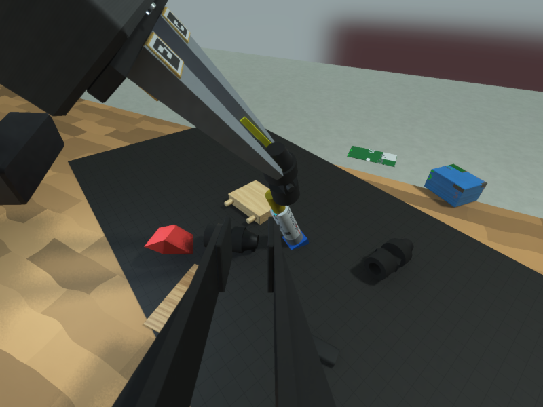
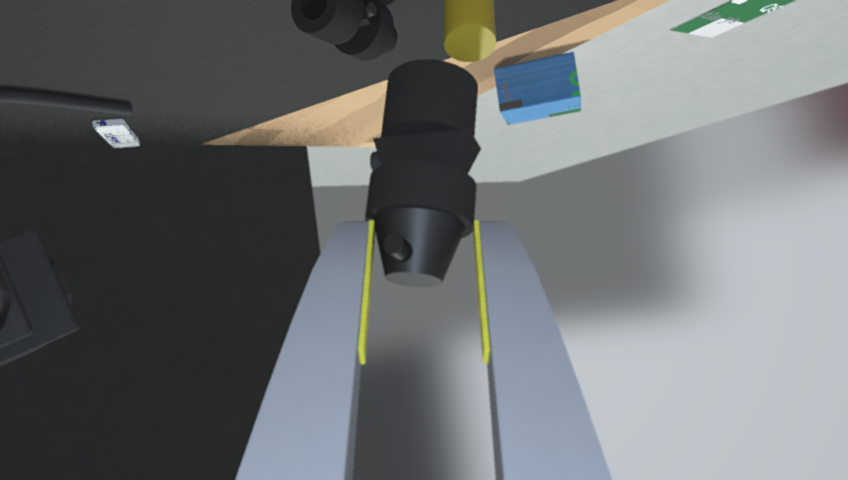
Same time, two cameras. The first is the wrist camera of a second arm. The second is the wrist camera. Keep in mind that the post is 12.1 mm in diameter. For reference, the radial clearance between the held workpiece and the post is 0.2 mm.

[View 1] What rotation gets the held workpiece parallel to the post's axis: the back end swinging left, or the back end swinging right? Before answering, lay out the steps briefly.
Leading end at (286, 194)
50 mm back along its center line: (275, 148)
If it were straight, that would be at (264, 148)
The difference has a component of 9.1 px right
At about 1.48 px/mm, that's 9.1 / 1.48 = 6.1 mm
Its back end leans asin(6.1 / 50) = 7° that way, so its leading end points left
Answer: left
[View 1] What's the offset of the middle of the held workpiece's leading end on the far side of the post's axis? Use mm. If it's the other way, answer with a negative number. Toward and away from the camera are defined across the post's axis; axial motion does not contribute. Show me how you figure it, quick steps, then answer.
View 1: leading end at (286, 194), post at (271, 193)
View 2: leading end at (432, 85), post at (470, 44)
Let g be the gap along the axis, d the offset away from view 1's camera, and s the offset to the right in view 1
s ≈ 10.4 mm
In view 1 it looks -6.1 mm out along the axis: 0.72 g + 0.69 d - 0.02 s = -6.1
In view 2 it looks -9.7 mm across the axis (right is positive): 1.0 d + 0.08 s = -9.7
Solving: g = 1.9 mm, d = -10.5 mm
Answer: -10.5
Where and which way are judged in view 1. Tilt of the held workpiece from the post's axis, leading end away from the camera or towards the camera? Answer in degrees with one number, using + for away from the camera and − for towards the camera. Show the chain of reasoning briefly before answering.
If it were straight, the held workpiece would be seen about 45° from end-on
It's seen about 39° from end-on
Its back end leans 45 - 39 = 6° towards the camera, so its leading end points away from the camera
Answer: 6
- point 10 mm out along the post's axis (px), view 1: (267, 186)
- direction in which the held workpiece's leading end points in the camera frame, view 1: [0.19, 0.59, 0.79]
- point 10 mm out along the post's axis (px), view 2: (471, 78)
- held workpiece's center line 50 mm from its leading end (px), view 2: (413, 279)
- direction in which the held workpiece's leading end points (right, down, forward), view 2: [0.09, -0.95, 0.31]
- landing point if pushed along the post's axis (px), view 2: (432, 78)
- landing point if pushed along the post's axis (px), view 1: (286, 196)
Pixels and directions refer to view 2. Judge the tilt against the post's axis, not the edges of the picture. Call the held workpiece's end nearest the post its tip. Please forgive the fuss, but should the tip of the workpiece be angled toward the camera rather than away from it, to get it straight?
No
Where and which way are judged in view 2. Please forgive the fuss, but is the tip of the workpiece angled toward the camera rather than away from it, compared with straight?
Yes
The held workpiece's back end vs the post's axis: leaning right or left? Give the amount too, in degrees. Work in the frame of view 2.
left, 6°
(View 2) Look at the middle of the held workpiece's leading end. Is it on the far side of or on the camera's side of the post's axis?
far side
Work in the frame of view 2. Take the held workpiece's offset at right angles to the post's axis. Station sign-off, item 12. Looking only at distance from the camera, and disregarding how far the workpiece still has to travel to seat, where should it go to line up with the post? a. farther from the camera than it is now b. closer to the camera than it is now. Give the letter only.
b
